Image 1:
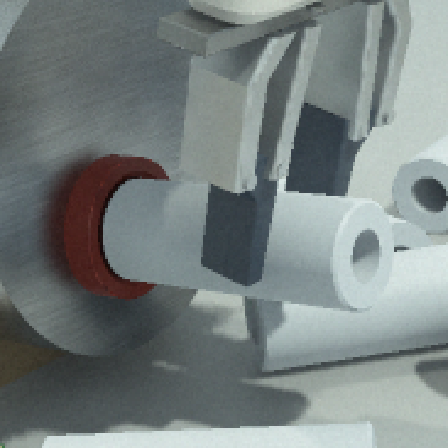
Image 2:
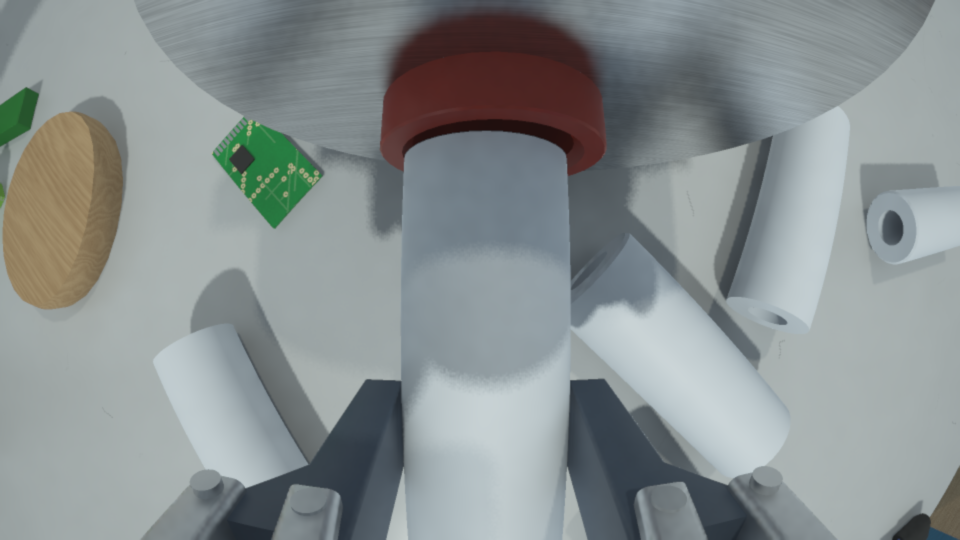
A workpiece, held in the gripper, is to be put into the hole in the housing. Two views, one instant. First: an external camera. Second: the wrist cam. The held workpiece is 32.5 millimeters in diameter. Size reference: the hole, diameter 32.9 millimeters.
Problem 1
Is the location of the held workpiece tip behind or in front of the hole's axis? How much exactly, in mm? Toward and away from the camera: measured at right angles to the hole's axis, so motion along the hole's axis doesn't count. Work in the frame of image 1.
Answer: 1.6 mm in front

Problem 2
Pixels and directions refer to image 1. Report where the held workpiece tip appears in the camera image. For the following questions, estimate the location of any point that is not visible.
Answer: [135, 228]

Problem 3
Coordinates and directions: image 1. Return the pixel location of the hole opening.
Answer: [135, 228]

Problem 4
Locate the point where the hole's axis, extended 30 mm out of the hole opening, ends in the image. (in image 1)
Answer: [211, 237]

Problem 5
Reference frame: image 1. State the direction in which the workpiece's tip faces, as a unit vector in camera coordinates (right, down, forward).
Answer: [-0.76, -0.07, 0.65]

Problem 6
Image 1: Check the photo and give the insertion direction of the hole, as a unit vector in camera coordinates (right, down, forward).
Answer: [-0.76, -0.07, 0.65]

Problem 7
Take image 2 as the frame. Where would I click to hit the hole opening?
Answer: [493, 156]

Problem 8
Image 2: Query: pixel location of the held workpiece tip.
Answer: [485, 162]

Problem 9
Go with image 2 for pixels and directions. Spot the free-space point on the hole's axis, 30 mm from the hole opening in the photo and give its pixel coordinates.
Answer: [493, 305]

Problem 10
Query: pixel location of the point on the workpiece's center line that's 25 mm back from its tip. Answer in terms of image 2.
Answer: [485, 286]

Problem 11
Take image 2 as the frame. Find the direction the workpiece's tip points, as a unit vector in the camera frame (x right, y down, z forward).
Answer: [0.00, -1.00, 0.09]

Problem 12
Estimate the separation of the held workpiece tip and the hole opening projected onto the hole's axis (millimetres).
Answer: 1.4

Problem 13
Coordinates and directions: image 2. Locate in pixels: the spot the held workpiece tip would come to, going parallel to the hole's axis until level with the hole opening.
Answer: [485, 155]

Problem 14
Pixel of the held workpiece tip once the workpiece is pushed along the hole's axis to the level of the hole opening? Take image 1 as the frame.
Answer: [132, 228]
